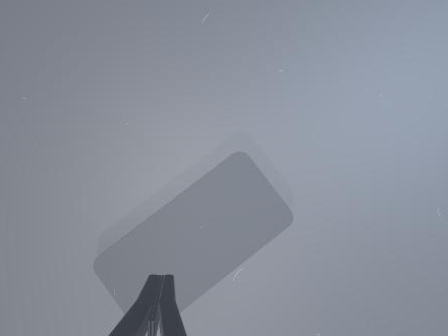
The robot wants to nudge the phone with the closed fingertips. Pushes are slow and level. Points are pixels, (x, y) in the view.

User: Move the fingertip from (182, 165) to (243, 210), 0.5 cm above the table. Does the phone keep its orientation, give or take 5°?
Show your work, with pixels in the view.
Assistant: In the view, it goes mostly right.
The center of mass is at (194, 240).
The push's line passes above the center of mass.
Pushing right, above the center of mass, turns it clockwise.
Answer: No
